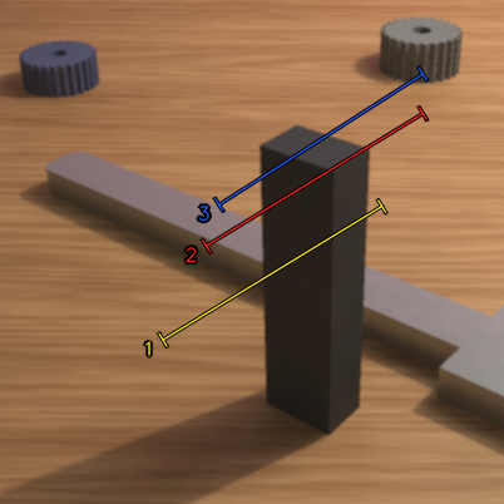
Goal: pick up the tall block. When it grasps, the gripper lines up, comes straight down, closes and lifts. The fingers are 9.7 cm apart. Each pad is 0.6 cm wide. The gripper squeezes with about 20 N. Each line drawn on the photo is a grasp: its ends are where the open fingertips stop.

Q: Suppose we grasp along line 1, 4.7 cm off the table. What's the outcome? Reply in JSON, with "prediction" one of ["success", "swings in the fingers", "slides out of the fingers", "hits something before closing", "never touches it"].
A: {"prediction": "success"}
